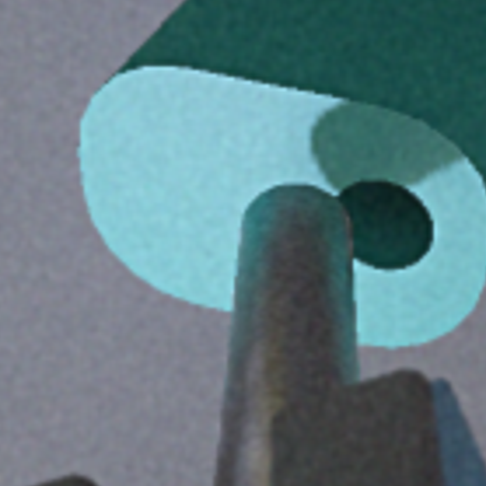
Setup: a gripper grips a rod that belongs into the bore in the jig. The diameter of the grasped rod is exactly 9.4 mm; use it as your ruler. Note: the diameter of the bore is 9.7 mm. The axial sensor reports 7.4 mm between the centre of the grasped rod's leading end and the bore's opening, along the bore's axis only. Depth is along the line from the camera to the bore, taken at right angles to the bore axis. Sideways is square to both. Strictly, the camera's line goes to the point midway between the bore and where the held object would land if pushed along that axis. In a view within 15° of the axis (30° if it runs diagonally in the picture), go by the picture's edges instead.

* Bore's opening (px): [381, 226]
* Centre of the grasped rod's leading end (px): [295, 232]
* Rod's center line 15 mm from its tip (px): [293, 337]
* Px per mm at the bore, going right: 11.1
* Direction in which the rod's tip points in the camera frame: [0.02, -0.62, 0.79]
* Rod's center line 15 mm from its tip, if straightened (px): [232, 344]
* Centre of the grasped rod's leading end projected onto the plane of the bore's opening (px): [321, 187]
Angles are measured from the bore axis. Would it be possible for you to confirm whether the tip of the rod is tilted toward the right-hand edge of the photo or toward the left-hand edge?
It is tilted toward the left-hand edge.
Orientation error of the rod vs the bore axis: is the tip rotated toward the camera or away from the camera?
Away
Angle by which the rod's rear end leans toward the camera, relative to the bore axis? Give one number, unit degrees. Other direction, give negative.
+11
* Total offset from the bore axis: 6.4 mm
